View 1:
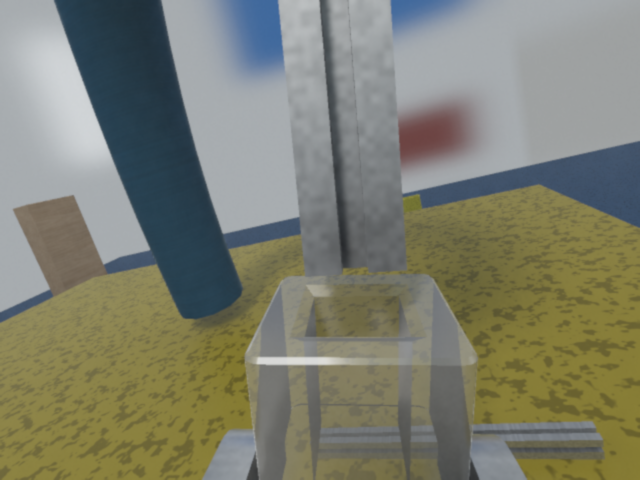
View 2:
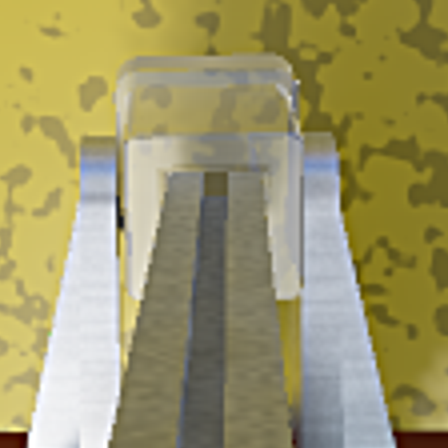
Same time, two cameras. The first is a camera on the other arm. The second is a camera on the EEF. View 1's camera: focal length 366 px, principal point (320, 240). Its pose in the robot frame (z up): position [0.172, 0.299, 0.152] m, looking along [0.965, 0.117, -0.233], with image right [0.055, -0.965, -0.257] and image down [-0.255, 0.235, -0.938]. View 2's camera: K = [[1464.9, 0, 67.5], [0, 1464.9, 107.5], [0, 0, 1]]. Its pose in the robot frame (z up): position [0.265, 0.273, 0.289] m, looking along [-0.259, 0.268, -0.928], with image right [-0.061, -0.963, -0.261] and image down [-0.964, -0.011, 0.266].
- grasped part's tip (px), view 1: (355, 263)
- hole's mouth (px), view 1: (356, 306)
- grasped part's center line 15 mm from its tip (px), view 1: (344, 126)
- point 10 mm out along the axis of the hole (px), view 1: (354, 217)
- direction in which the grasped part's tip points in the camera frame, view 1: [0.09, 0.99, 0.12]
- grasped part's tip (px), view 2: (215, 215)
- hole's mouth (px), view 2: (214, 219)
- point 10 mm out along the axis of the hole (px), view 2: (218, 252)
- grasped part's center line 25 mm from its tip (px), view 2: (213, 272)
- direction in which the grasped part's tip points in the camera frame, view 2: [0.11, -0.14, 0.98]
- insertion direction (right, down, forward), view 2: [0.05, -0.28, 0.96]
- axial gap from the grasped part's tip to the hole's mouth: 4 mm
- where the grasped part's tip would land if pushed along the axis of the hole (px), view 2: (214, 202)
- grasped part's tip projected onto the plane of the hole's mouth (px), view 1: (356, 298)
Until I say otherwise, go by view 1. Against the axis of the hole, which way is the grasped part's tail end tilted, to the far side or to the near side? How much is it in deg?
8° to the far side
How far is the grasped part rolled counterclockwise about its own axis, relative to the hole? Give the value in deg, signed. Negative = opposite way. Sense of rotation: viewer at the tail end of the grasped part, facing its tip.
0
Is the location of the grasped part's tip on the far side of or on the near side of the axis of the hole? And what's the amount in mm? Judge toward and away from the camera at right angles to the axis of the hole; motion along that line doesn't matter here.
2 mm to the far side
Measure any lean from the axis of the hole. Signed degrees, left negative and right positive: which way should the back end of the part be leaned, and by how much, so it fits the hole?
+3°
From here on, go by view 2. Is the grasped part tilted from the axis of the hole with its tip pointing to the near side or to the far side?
far side
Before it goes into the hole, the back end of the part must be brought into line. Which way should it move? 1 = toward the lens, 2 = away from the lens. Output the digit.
2
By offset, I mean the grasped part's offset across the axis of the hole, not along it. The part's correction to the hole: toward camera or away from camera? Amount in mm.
Away from camera, 2 mm.
